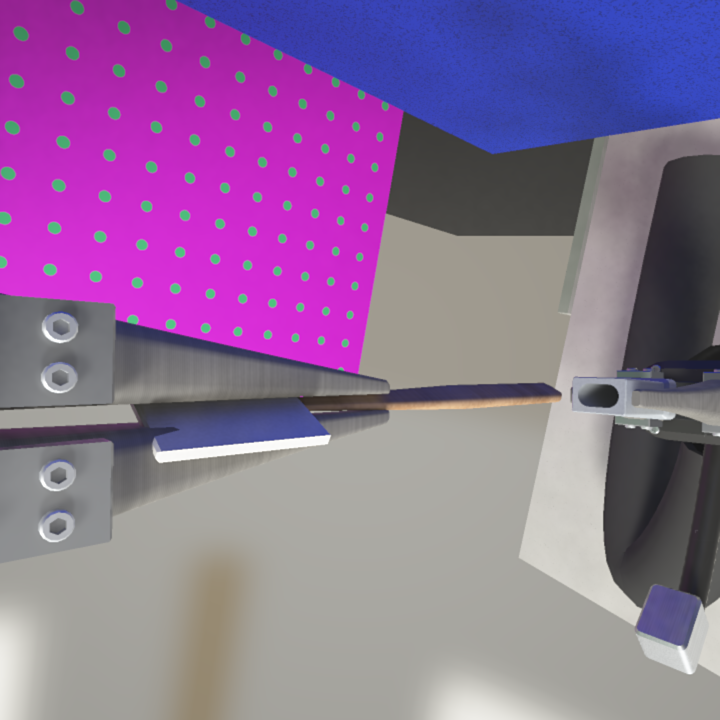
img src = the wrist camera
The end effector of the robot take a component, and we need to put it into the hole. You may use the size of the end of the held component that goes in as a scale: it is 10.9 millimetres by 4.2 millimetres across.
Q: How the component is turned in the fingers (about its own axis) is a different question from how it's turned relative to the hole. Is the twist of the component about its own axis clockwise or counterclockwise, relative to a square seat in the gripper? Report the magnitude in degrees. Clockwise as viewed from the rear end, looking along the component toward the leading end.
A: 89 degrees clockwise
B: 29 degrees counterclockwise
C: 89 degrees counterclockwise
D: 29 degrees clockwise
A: D
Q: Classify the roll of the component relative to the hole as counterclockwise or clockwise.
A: Clockwise
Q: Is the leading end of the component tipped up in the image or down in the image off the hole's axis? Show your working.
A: Leading end at (554,392)
50 mm back along its center line: (478,395)
If it were straight, that would be at (479,387)
The difference has a component of 7.9 px down in the image
At about 2.91 px/mm, that's 7.9 / 2.91 = 2.7 mm
Its rear end leans asin(2.7 / 50) = 3° that way, so its leading end points up in the image
Answer: Up
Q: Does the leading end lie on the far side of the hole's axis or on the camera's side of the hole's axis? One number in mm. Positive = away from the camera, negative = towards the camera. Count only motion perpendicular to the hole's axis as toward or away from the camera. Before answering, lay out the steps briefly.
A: Leading end at (554,392), hole at (597,395)
Gap along the axis ≈ 0.3 mm
Pushed straight in, it lands at (555,392)
Its miss has a component of 42.5 px away from the camera
Scale that way ≈ 2.45 px/mm
Offset = 42.5 / 2.45 = 17.3 mm
Answer: +17.3
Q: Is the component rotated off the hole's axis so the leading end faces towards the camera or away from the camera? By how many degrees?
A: 0 degrees
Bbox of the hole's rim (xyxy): [577, 383, 618, 407]
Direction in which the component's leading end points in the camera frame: [0.76, 0.01, 0.64]
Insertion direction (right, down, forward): [0.76, 0.07, 0.65]
